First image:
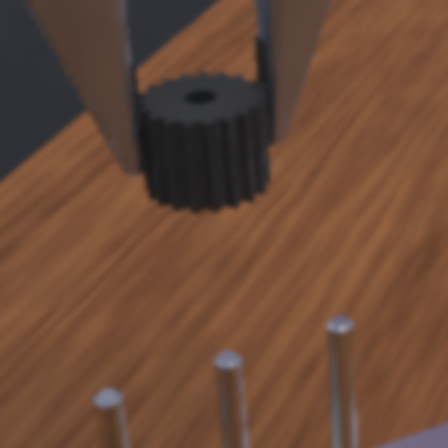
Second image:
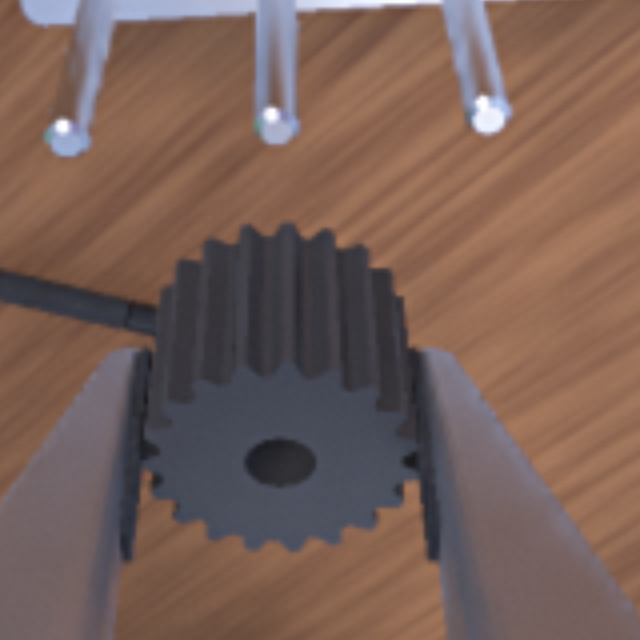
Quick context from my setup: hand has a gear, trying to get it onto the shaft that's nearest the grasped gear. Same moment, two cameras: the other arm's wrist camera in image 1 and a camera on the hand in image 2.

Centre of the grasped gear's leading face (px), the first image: [208, 183]
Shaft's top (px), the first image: [227, 356]
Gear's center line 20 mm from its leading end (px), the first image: [200, 100]
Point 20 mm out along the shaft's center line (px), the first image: [221, 283]
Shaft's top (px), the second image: [276, 132]
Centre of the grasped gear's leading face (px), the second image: [280, 317]
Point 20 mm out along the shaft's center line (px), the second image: [276, 222]
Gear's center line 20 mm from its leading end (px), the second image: [280, 457]
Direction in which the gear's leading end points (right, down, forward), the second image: [0.00, -0.55, 0.84]
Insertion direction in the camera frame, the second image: [0.00, -0.54, 0.84]
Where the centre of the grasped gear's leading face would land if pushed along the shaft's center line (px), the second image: [280, 103]
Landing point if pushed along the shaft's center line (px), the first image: [222, 345]

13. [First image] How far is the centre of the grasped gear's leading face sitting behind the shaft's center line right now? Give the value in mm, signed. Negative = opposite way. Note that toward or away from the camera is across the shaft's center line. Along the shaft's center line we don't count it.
+5

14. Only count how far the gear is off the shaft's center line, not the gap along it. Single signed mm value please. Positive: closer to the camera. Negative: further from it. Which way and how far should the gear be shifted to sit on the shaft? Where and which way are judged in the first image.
5

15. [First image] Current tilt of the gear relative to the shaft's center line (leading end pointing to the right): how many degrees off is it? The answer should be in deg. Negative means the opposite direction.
0

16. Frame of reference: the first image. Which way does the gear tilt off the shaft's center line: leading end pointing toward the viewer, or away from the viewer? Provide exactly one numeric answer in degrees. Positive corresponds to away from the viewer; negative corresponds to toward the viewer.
0

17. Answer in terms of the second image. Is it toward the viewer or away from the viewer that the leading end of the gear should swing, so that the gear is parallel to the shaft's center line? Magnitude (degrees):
0 degrees

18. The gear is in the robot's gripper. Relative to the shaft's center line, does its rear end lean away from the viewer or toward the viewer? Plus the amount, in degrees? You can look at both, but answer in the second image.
0 degrees
